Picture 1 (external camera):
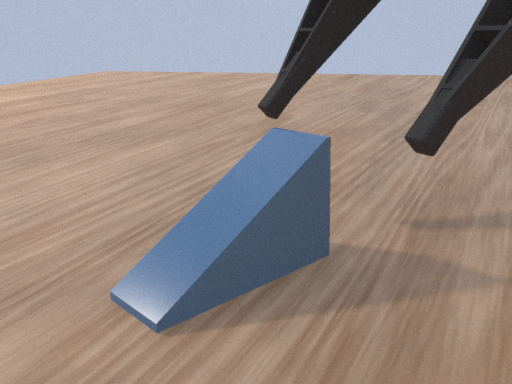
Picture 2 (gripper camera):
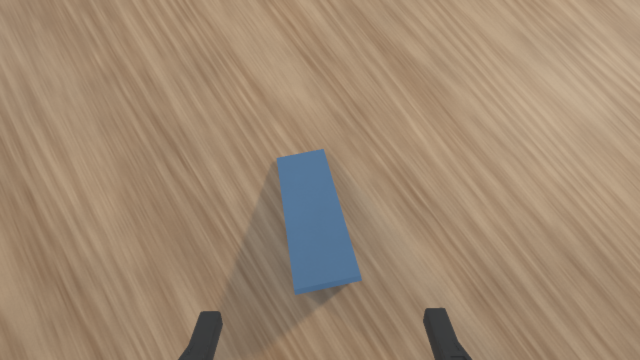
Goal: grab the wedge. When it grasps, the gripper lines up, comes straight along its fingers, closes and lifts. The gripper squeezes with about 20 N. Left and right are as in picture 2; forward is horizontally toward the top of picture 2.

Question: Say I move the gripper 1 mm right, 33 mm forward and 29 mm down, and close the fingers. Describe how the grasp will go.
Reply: It's held firmly, and lifts cleanly.

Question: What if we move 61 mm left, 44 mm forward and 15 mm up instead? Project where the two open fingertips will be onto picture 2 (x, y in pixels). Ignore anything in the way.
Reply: (58, 196) and (262, 193)

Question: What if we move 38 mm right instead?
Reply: (322, 317) and (524, 314)

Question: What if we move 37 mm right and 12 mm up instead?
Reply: (319, 321) and (539, 317)
